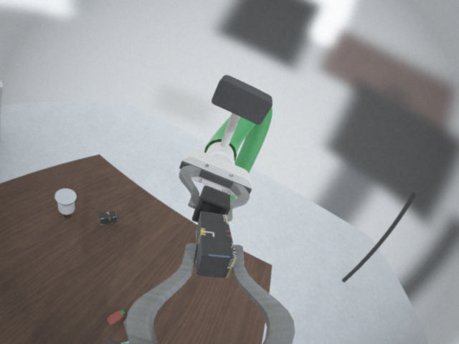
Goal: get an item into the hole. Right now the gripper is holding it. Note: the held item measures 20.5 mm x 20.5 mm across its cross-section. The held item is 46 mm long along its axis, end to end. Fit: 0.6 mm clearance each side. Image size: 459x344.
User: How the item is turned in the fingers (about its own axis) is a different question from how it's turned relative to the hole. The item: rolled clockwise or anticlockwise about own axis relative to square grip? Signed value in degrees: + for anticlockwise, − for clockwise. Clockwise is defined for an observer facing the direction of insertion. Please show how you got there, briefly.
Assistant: Across its leading end, its midline runs from (198, 221) to (223, 224)
Square in the fingers, that would run from (198, 223) to (223, 222)
So it's rolled about 14° clockwise
=> -14
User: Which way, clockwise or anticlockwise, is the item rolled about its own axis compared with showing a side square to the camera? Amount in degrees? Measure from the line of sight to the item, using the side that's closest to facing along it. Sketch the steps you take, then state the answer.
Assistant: Across its leading end, its midline runs from (198, 221) to (223, 224)
Square to the camera, that would run from (198, 224) to (223, 222)
So it's rolled about 16° clockwise
=> 16° clockwise
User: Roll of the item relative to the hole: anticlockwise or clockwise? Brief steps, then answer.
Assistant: Across its leading end, its midline runs from (198, 221) to (223, 224)
Matched to the hole, that would run from (198, 219) to (222, 226)
So it's rolled about 8° anticlockwise
=> Anticlockwise
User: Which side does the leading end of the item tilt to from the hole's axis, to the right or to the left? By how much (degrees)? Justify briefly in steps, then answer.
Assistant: Leading end at (211, 223)
30 mm back along its center line: (213, 249)
If it were straight, that would be at (207, 249)
The difference has a component of 6.3 px to the right
At about 1.51 px/mm, that's 6.3 / 1.51 = 4.2 mm
Its tail end leans asin(4.2 / 30) = 8° that way, so its leading end points to the left
=> 8° left
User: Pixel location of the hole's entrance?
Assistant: (210, 214)
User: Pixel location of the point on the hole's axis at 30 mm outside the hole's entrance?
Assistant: (206, 237)
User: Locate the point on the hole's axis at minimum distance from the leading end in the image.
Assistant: (209, 223)
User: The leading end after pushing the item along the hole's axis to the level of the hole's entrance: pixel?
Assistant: (212, 214)
